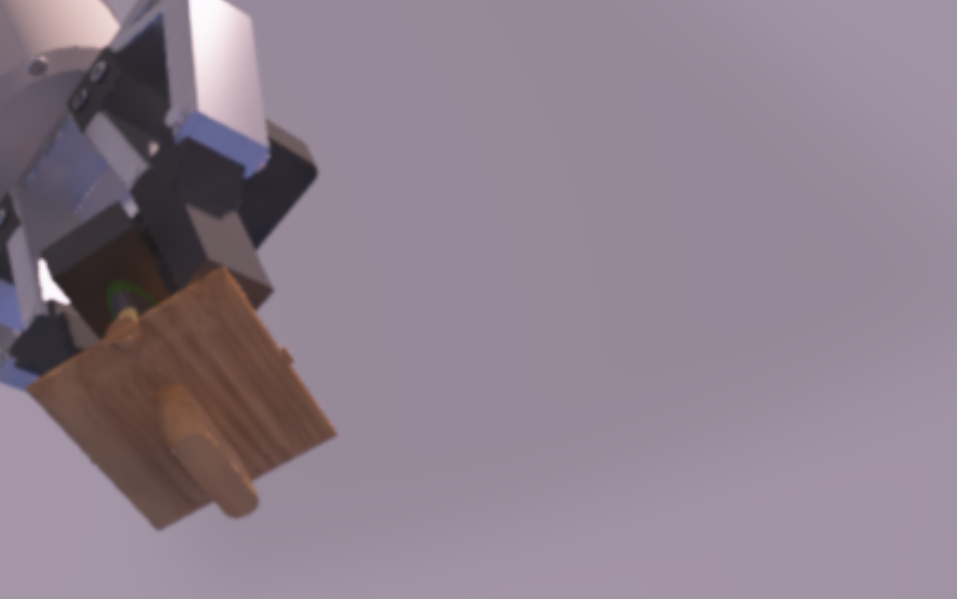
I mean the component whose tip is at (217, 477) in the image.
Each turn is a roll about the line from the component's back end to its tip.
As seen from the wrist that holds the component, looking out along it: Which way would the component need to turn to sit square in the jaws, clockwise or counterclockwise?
Clockwise

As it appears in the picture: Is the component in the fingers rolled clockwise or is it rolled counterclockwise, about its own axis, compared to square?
Clockwise

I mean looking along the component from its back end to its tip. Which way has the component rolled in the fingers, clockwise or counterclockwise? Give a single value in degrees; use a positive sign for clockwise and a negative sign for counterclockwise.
-24.2

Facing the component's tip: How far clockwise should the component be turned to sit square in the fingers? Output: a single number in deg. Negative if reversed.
-24.2
